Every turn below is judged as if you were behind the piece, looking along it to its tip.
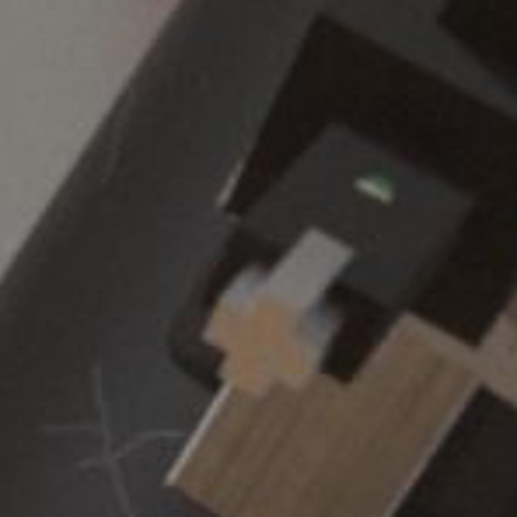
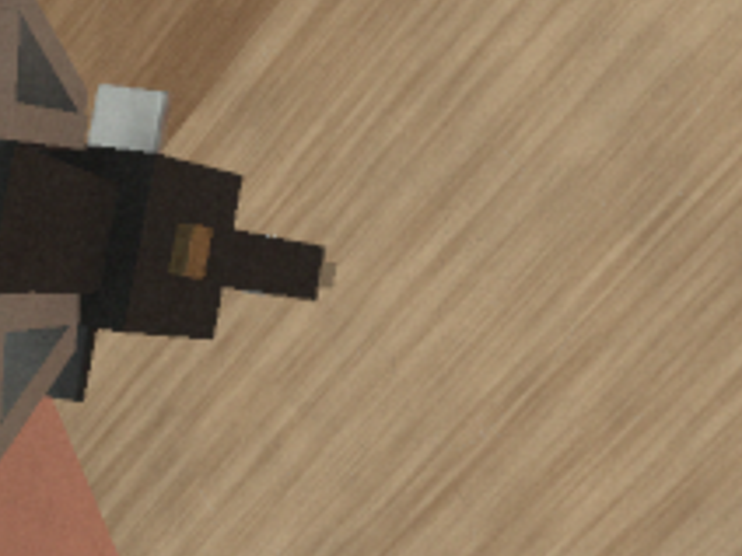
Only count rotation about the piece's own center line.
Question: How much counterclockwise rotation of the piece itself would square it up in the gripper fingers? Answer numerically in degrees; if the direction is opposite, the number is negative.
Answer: 5
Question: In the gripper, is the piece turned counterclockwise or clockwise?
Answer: Clockwise
